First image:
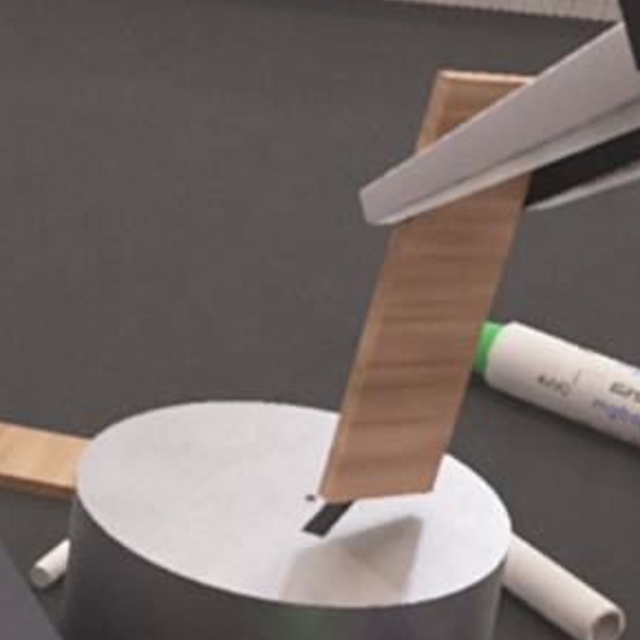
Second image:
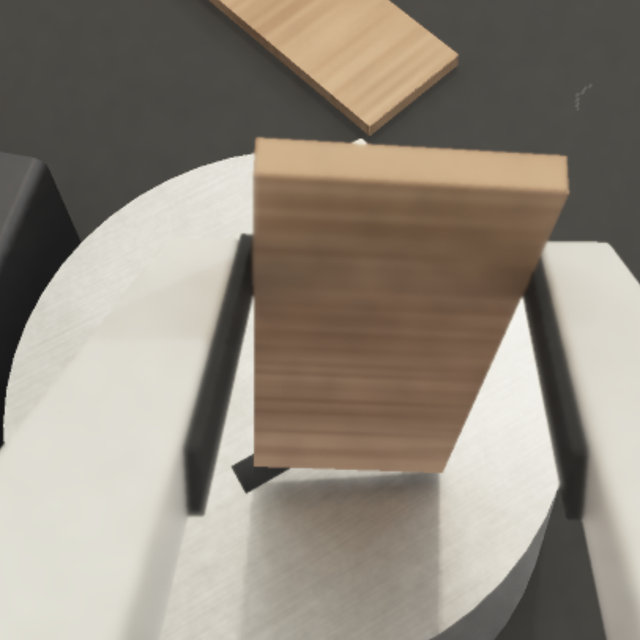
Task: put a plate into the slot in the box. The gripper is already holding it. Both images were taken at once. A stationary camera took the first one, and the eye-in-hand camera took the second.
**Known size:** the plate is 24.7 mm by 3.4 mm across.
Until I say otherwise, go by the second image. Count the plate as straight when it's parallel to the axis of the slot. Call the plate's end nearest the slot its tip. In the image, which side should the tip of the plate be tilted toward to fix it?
Right

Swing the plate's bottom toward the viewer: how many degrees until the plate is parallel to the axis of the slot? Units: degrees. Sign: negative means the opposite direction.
4

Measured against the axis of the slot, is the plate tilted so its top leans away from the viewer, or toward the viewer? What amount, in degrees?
Toward, 4°

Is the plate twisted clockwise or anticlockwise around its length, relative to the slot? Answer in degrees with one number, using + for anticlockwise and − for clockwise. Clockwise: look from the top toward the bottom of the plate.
-32

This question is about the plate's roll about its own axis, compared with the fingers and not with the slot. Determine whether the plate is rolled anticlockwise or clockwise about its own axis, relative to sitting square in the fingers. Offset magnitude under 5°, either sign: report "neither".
neither

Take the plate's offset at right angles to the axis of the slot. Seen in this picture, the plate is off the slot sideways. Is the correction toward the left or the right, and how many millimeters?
Toward the left, 3 mm

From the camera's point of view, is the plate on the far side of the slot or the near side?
The near side

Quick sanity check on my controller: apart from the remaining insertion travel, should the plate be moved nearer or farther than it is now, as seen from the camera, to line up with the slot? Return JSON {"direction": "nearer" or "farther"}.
{"direction": "farther"}
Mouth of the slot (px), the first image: (336, 506)
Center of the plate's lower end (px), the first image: (375, 494)
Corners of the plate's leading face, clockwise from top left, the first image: (316, 494), (420, 484), (432, 493), (328, 504)
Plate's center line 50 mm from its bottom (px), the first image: (453, 234)
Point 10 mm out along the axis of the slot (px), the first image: (344, 456)
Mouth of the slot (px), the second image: (322, 432)
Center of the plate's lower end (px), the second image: (349, 457)
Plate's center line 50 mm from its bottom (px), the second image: (382, 306)
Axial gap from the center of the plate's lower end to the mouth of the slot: 4 mm
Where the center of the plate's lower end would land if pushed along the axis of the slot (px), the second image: (350, 468)
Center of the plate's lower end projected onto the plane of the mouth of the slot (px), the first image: (371, 515)
